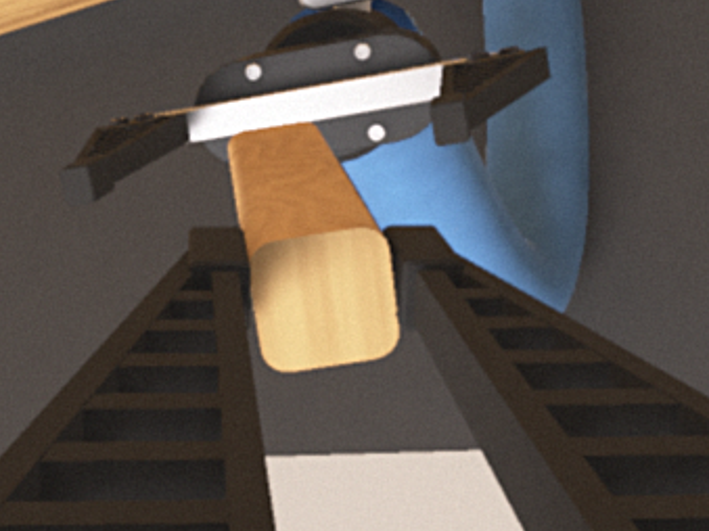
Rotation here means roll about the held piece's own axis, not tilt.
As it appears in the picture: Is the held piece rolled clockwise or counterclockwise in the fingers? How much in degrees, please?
Counterclockwise, 8.7°
